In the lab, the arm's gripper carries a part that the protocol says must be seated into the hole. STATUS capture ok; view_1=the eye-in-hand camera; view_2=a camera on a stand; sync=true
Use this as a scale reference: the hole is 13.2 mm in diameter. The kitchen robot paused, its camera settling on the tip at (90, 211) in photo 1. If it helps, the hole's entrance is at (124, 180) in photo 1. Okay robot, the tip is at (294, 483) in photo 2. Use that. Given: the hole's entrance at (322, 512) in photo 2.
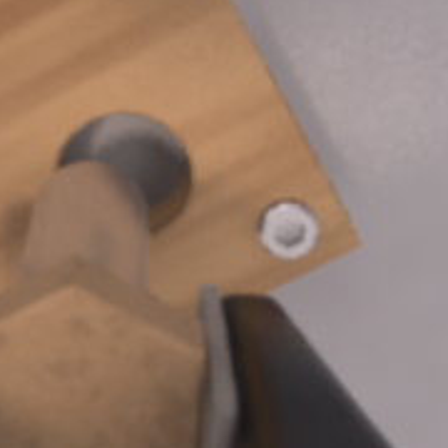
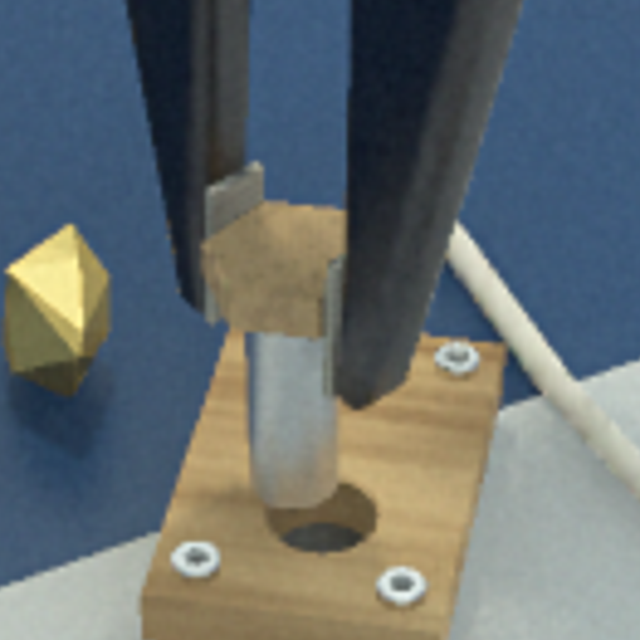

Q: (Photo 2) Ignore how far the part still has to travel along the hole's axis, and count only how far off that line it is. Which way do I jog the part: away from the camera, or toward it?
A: toward

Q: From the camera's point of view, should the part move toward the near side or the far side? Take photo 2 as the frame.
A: Toward the near side.
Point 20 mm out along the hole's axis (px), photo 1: (122, 266)
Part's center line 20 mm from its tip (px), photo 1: (82, 312)
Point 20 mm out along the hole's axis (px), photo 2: (324, 384)
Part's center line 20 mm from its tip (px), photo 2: (291, 355)
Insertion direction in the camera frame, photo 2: [-0.03, 0.85, 0.53]
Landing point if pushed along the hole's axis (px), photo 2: (294, 508)
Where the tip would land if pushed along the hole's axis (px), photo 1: (92, 195)
